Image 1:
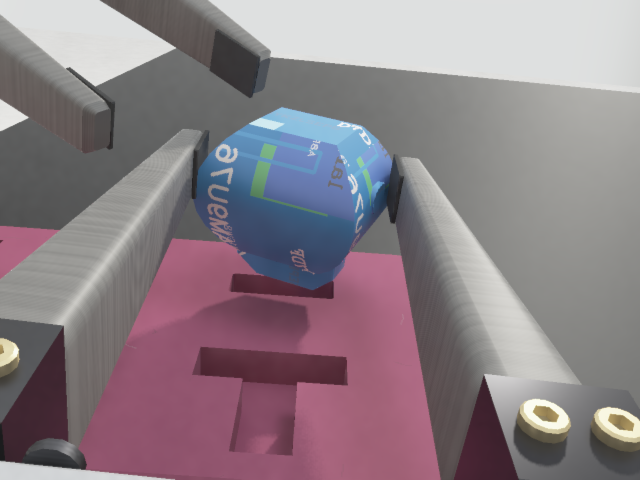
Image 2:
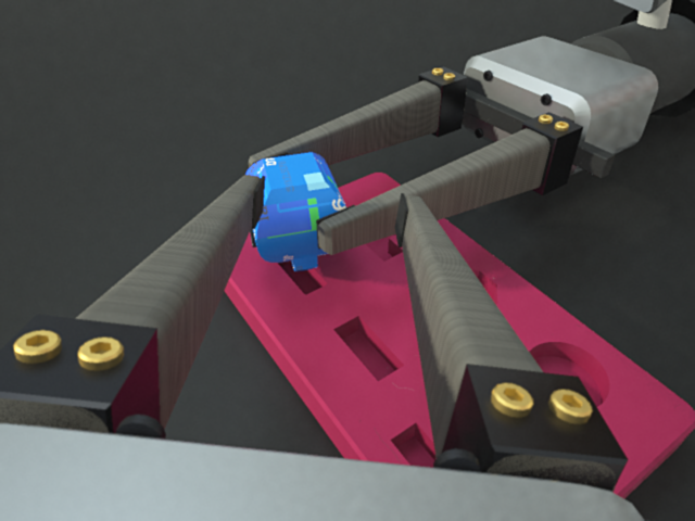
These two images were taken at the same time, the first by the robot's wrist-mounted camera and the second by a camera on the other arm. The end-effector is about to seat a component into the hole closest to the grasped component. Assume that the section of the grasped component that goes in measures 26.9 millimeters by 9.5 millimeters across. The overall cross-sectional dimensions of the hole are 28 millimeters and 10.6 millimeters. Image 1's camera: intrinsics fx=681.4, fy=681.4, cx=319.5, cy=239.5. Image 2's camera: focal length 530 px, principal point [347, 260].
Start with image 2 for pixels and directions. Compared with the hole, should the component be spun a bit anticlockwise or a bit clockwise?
anticlockwise
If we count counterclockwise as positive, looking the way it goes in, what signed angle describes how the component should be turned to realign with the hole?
20°
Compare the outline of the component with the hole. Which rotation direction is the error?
Clockwise
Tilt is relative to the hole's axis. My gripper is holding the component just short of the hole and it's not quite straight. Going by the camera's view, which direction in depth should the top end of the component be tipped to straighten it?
Toward the camera
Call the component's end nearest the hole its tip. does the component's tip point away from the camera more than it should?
no
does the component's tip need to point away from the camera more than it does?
yes
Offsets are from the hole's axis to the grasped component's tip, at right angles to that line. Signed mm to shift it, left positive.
1 mm
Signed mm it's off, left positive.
-1 mm
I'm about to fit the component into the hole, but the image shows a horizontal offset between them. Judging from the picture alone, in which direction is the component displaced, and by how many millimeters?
Right, 1 mm.
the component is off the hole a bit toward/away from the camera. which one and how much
away, 2 mm
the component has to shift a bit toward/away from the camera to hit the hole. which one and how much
toward, 2 mm
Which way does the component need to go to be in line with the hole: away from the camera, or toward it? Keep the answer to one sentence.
It needs to go toward the camera.
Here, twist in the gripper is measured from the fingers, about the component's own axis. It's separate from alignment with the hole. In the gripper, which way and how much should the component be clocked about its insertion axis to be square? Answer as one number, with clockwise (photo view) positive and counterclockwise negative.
-20°
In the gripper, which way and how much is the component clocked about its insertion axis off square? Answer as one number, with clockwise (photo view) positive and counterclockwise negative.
20°
